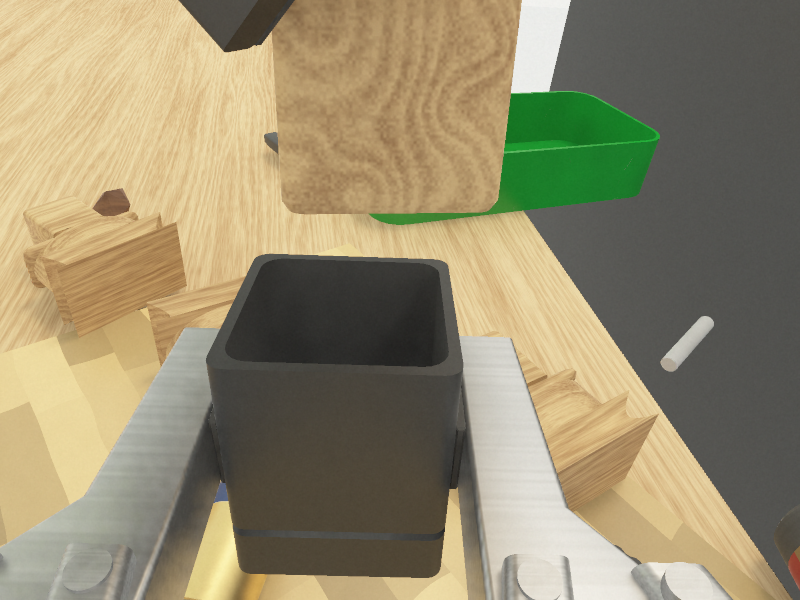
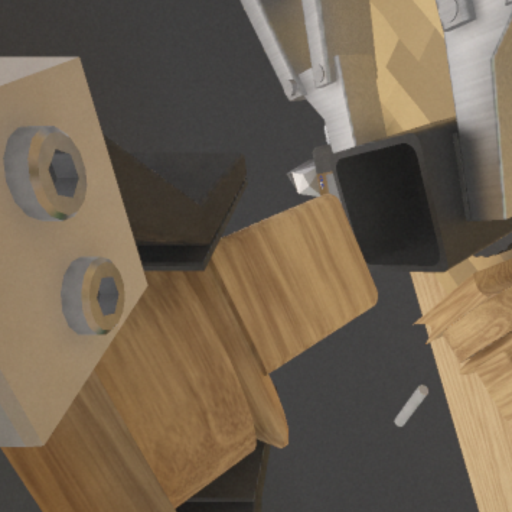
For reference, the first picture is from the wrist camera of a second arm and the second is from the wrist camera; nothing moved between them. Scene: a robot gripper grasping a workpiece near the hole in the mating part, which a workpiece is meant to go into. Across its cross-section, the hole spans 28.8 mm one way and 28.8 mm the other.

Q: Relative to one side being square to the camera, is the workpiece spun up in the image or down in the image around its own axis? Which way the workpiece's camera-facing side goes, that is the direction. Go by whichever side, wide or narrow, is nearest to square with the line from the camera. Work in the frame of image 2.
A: down
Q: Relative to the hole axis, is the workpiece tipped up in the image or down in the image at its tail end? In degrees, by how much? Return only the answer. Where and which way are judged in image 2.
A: down, 2°
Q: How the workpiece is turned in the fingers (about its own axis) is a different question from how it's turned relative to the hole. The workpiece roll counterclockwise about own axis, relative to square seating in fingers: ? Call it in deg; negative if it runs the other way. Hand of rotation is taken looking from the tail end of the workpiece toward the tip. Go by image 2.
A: +30
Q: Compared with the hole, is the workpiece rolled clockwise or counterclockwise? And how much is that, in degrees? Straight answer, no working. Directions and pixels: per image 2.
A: counterclockwise, 8°
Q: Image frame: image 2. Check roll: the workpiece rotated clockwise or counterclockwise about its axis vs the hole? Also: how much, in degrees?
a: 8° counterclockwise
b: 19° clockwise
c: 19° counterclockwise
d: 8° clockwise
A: a
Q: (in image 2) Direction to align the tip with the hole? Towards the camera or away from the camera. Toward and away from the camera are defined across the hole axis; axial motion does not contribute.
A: towards
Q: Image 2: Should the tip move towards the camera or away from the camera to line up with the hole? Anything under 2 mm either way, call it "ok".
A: towards
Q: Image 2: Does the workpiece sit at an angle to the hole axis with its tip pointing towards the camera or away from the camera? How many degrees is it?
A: towards, 1°
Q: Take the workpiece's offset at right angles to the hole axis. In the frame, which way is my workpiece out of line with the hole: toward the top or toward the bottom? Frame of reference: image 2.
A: bottom
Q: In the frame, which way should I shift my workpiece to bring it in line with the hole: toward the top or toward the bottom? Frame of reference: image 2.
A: top
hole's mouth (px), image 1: [344, 304]
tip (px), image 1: [382, 182]
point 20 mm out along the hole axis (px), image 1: [342, 170]
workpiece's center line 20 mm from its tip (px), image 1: [385, 23]
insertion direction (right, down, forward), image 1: [-0.04, 0.86, 0.50]
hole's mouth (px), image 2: [385, 210]
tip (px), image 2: [327, 255]
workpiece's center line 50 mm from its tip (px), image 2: [120, 363]
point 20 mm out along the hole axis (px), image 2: [322, 237]
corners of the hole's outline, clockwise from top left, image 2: [333, 160], [413, 140], [443, 266], [362, 264]
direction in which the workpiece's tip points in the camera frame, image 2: [0.70, -0.44, 0.56]
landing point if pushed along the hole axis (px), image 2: [377, 232]
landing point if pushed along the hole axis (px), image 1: [379, 288]
